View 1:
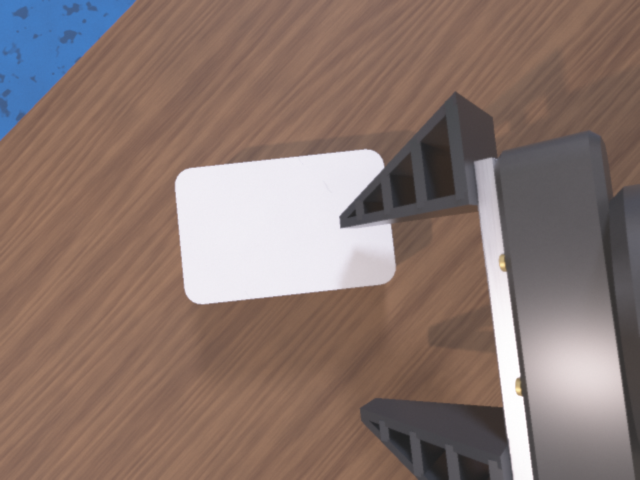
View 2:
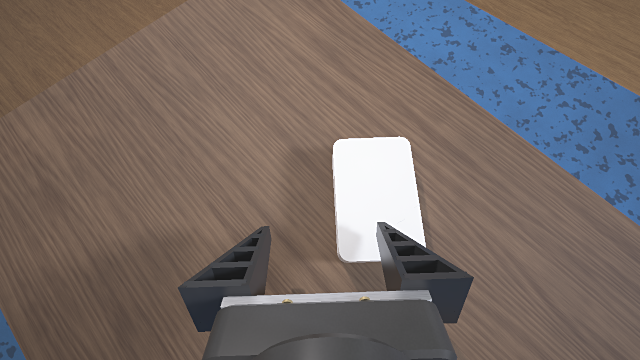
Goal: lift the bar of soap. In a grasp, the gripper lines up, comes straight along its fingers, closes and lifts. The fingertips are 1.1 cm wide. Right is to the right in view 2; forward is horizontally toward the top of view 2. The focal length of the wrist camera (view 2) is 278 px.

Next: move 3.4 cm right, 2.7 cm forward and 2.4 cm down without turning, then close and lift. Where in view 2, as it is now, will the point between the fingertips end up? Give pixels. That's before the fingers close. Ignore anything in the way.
[368, 199]

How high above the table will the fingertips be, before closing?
1.4 cm

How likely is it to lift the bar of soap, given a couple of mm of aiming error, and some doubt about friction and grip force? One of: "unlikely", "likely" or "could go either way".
could go either way

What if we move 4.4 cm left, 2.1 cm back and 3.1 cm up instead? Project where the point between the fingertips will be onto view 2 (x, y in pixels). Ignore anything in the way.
[238, 264]

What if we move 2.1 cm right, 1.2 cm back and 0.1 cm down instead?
[357, 250]

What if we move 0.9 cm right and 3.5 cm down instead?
[335, 237]

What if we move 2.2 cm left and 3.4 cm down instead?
[294, 237]

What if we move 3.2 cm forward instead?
[323, 183]

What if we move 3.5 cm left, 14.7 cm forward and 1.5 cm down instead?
[282, 61]
